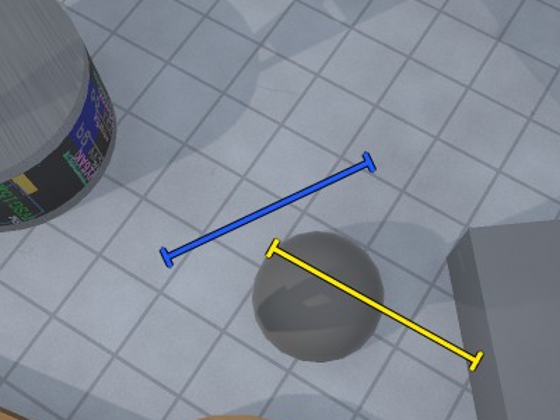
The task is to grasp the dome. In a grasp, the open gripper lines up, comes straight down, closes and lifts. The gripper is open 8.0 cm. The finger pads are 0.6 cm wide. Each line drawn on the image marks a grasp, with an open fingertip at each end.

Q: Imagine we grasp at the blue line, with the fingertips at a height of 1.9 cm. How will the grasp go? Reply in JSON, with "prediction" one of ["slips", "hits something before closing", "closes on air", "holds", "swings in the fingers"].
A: {"prediction": "closes on air"}
